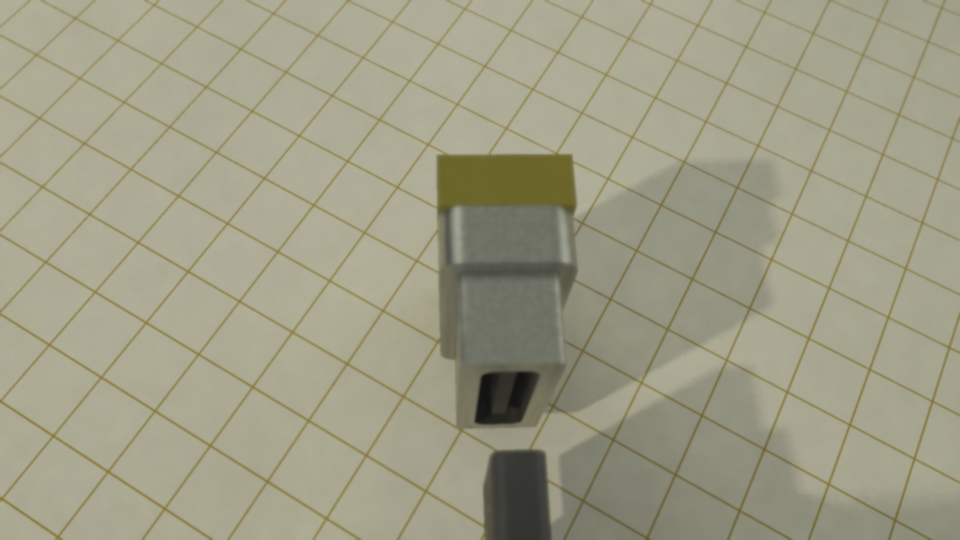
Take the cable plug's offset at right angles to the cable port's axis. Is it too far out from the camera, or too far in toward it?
Too far in toward the camera, 0.8 mm.

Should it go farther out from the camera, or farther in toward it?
Farther out from the camera, 0.8 mm.
